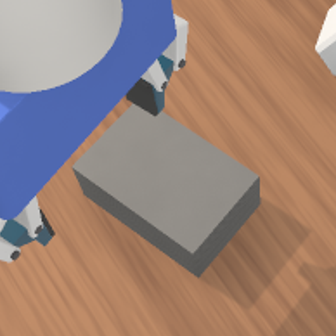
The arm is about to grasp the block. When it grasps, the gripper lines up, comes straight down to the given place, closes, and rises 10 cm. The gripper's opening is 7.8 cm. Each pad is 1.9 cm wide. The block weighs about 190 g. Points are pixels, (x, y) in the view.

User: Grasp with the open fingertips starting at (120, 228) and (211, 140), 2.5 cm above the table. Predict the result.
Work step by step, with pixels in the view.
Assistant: Way in: clear.
The fingers overlap it by 1.3 cm from their tips.
Width at the pads: 6.1 cm
Once gripped, the pads press on it head-on.
Weight: about 190 g
Center of mass: (168, 186), 0.1 cm horizontally from the middle of where it's gripped
The pads can hold that.
Answer: It's held firmly, and lifts cleanly.
